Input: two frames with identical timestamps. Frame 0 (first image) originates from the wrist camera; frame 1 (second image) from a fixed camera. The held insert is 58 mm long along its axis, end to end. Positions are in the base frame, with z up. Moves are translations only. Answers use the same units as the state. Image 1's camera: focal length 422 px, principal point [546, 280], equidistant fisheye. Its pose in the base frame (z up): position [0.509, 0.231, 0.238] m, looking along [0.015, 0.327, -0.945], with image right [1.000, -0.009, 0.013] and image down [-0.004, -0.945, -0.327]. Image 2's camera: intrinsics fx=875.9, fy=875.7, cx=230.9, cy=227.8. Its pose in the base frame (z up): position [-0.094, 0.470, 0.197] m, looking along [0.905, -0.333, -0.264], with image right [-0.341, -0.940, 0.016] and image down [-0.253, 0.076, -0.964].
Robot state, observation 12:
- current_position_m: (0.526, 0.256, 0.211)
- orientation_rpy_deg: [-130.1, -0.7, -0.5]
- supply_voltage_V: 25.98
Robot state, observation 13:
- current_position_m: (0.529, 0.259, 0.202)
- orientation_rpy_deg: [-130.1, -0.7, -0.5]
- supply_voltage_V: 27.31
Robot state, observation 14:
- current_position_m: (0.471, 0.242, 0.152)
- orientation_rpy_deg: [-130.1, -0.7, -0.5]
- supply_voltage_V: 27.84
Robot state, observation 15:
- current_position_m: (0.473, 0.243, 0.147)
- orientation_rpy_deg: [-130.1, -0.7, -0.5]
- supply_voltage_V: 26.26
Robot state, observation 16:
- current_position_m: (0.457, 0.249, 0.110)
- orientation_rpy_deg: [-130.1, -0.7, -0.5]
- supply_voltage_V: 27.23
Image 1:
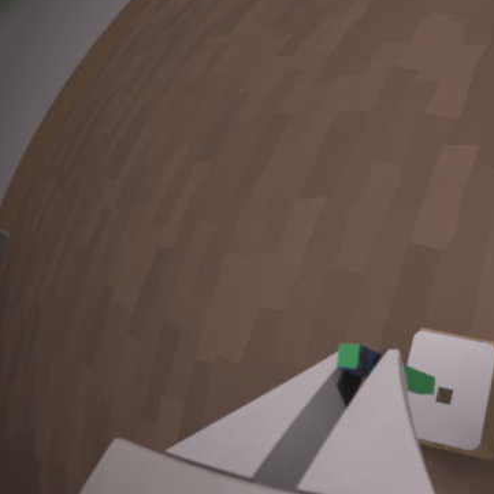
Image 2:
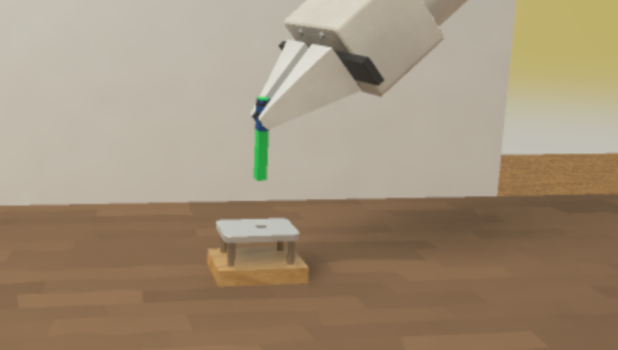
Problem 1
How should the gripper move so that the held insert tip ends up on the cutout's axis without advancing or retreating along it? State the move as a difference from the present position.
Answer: (0.000, -0.002, 0.000)
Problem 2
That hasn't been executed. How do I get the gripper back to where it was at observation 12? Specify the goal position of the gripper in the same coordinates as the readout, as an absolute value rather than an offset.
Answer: (0.526, 0.256, 0.211)
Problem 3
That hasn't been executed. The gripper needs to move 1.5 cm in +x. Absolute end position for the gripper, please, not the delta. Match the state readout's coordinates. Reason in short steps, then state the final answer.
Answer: Now at (0.457, 0.249, 0.110)
Move by (0.015, 0.000, 0.000)
x: 0.457 + 0.015 = 0.472
y: 0.249 + 0.000 = 0.249
z: 0.110 + 0.000 = 0.110
=> (0.472, 0.249, 0.110)
